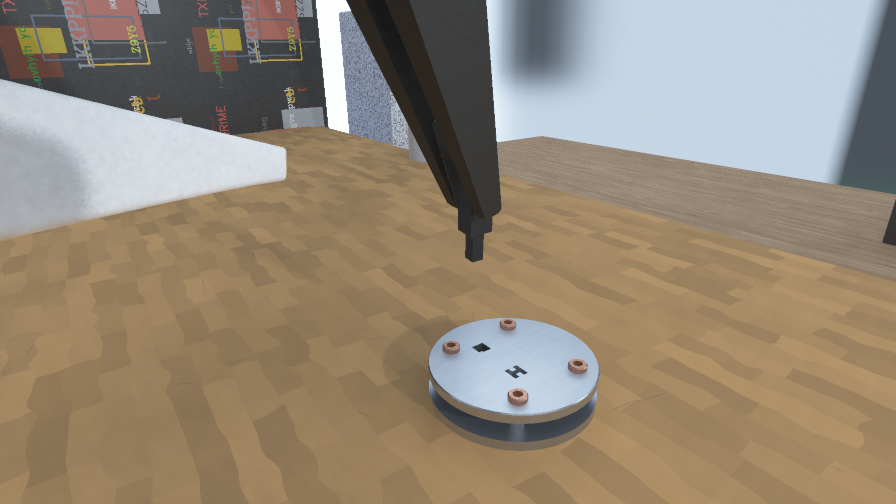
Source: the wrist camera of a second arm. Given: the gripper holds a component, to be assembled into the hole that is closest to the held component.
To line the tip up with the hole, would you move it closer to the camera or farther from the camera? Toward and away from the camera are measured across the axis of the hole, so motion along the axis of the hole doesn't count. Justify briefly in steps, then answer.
Tip at (473, 258), hole at (481, 347)
Gap along the axis ≈ 39.0 mm
Pushed straight in, it lands at (473, 353)
Its miss has a component of 6.0 px closer to the camera
Scale that way ≈ 1.43 px/mm
Offset = 6.0 / 1.43 = 4.2 mm
So: Farther
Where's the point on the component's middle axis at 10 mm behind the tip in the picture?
(474, 232)
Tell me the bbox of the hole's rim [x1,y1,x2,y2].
[472, 343, 490, 353]
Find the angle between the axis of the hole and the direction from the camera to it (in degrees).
58
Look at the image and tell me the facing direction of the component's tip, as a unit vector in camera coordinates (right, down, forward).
[0.00, 0.88, 0.47]
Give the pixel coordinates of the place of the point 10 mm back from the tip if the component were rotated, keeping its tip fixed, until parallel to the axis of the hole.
(474, 231)
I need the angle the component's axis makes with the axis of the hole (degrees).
6
